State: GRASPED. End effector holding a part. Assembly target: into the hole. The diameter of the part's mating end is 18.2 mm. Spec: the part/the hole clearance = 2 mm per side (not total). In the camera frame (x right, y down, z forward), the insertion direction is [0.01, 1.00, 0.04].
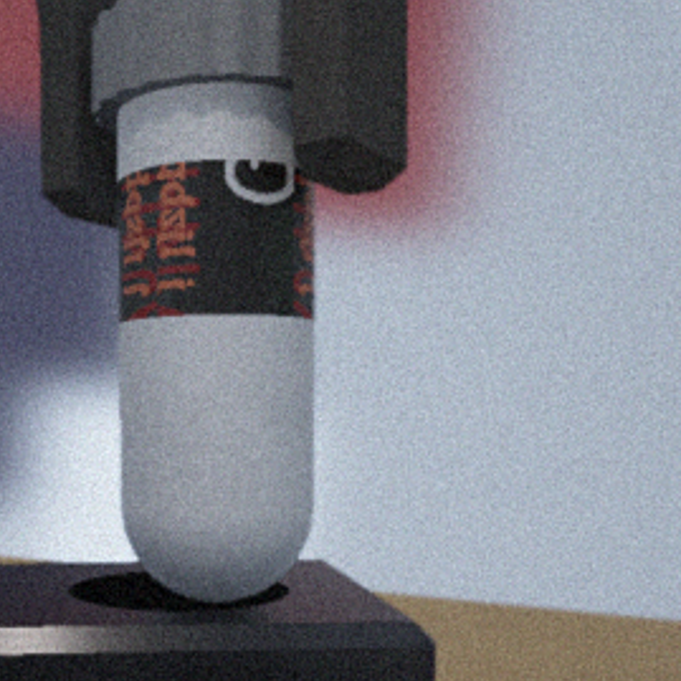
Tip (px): (216, 598)
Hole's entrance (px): (178, 588)
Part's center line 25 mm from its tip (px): (216, 333)
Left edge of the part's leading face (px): (197, 598)
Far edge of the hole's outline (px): (180, 570)
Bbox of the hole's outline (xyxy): [69, 570, 289, 612]
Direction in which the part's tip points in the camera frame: [0.01, 1.00, 0.04]
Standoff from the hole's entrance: 0.1 mm
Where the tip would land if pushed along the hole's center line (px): (216, 599)
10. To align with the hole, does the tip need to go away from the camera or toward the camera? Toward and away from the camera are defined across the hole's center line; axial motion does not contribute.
Away
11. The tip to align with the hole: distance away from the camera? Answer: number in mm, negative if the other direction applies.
5.5
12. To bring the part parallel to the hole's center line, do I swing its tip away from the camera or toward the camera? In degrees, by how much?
0.0°
